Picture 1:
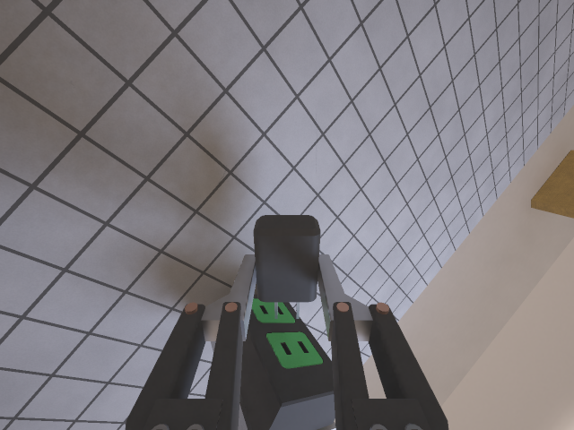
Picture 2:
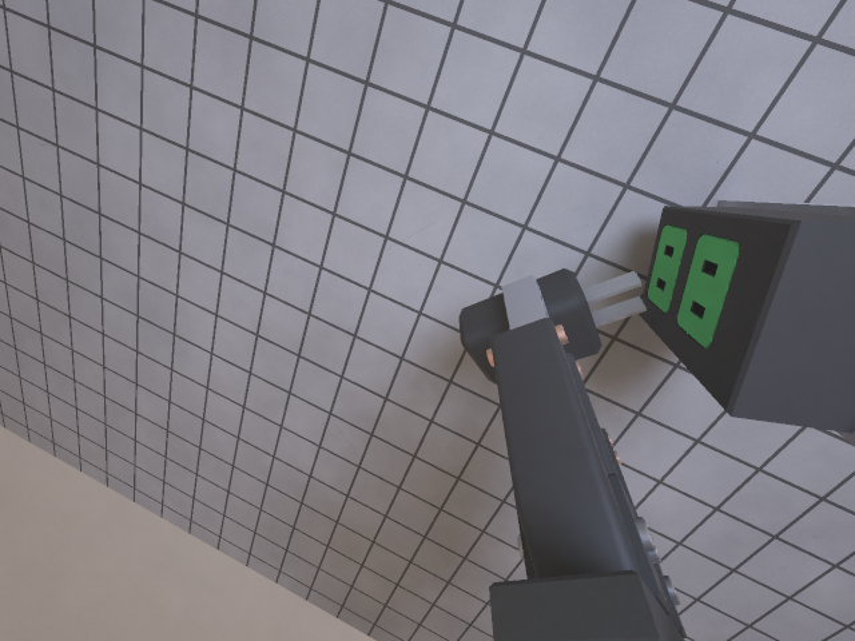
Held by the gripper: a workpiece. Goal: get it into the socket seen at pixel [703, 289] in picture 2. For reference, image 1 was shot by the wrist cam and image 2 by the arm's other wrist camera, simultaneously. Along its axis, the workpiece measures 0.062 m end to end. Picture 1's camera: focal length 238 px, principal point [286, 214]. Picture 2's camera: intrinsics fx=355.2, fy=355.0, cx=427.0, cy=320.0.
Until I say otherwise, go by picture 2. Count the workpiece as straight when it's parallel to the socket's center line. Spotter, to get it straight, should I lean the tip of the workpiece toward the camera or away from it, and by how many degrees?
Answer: Away from the camera, 6°
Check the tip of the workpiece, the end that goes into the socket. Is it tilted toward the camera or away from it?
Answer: Toward the camera
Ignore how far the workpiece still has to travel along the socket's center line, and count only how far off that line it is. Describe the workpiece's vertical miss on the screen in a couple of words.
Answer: Too far down
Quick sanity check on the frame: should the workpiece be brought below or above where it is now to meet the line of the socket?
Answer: Above
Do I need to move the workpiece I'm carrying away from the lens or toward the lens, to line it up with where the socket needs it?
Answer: I need to move it toward the lens.
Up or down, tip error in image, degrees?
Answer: Up 27°
